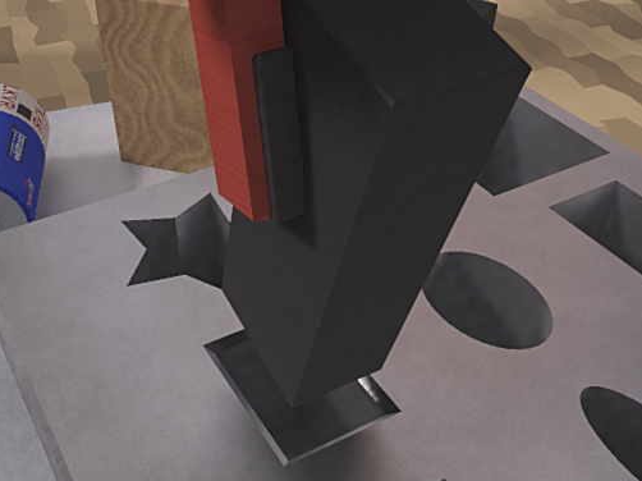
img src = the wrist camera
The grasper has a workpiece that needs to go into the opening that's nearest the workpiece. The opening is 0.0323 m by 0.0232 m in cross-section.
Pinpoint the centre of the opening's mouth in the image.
[297, 376]

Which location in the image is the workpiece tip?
[299, 330]

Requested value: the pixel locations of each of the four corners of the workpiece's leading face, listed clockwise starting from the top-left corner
[224, 291], [305, 262], [377, 369], [291, 406]

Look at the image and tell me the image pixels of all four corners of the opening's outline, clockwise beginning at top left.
[214, 347], [305, 311], [387, 408], [288, 454]

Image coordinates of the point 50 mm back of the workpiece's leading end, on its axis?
[354, 146]

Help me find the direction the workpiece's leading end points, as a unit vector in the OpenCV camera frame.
[-0.12, 0.56, 0.82]

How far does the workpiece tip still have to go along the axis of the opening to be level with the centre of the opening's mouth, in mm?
13 mm

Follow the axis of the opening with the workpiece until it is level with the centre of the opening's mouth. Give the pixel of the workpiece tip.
[297, 373]

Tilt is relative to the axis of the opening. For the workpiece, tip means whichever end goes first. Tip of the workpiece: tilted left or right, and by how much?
Left by 8°

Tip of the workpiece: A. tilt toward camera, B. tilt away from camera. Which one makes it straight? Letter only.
A

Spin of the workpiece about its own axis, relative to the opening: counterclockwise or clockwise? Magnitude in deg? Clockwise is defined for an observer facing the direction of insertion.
0°

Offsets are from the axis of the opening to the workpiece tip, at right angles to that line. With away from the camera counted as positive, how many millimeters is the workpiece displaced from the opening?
1 mm
